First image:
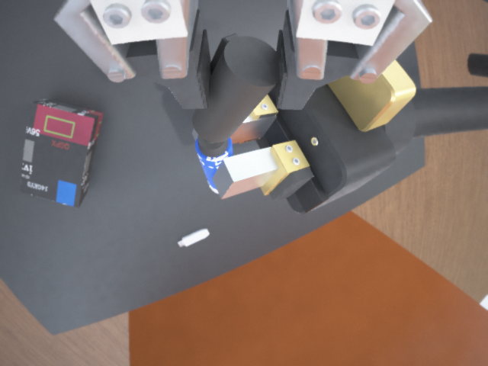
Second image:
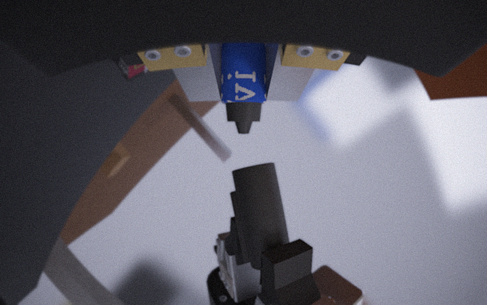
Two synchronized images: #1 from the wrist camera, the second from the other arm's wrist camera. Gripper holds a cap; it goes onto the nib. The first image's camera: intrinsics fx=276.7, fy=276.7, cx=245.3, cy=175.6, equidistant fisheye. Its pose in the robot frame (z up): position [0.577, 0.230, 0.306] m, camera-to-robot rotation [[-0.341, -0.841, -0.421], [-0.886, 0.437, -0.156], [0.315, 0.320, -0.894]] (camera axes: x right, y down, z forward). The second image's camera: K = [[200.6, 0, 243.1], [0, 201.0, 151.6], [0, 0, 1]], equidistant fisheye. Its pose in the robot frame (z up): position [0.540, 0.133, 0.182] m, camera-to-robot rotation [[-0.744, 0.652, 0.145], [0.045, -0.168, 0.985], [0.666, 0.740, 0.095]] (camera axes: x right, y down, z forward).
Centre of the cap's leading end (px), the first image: [214, 122]
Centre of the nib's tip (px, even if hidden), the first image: [210, 131]
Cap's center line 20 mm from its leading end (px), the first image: [229, 97]
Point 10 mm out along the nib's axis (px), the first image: [208, 120]
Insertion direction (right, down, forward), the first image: [-0.01, 0.32, 0.95]
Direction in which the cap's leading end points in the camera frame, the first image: [-0.37, 0.26, 0.89]
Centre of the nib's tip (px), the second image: [243, 133]
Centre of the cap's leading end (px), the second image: [252, 166]
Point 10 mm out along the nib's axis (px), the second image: [243, 157]
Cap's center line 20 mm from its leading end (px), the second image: [262, 214]
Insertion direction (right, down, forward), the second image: [0.00, -0.99, -0.17]
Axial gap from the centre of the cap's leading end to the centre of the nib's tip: 14 mm
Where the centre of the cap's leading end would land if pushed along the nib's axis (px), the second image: [253, 133]
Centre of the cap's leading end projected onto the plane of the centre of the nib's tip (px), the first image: [216, 137]
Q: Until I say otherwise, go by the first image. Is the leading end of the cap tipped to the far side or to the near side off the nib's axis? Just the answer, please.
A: Far side
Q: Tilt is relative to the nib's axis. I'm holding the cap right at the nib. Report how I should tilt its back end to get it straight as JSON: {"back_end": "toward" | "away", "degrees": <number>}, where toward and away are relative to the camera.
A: {"back_end": "away", "degrees": 7.7}
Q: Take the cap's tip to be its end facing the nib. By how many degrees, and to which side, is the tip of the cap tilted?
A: 20.0° to the left
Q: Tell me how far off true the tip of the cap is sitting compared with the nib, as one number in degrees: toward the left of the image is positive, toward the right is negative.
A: 20.0°
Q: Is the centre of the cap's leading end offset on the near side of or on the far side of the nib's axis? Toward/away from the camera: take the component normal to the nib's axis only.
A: Near side
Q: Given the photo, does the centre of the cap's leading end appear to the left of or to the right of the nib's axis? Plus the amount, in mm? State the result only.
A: 2 mm right
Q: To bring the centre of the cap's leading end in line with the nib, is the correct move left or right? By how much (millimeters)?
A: 2 mm left
